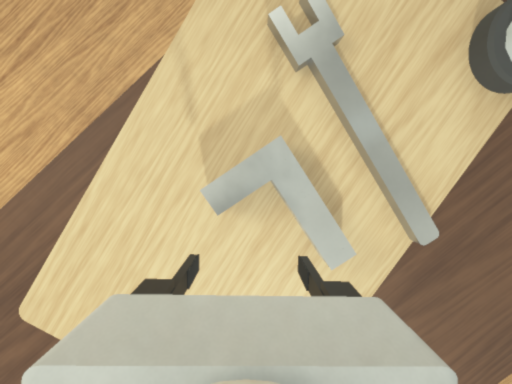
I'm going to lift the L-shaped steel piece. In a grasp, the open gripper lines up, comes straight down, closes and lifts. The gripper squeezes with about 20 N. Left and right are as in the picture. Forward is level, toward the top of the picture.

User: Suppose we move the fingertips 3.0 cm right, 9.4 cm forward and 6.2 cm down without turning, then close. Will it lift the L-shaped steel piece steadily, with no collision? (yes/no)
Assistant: no

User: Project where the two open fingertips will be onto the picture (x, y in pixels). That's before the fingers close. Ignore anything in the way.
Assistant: [242, 146] and [314, 148]

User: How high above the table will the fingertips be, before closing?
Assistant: 1.3 cm

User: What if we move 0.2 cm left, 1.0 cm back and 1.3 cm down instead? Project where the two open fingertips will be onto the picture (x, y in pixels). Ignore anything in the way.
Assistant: [201, 266] and [291, 268]

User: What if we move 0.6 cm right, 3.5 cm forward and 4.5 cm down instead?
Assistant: [216, 205] and [293, 207]

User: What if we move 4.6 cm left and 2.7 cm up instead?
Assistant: [112, 282] and [234, 284]

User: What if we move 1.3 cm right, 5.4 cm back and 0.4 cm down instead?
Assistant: [219, 322] and [310, 323]

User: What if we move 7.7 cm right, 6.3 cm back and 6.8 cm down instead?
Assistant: [284, 286] and [349, 287]

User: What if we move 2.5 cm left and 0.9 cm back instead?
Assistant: [166, 273] and [264, 274]

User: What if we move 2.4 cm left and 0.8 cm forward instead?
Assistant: [167, 251] and [266, 253]
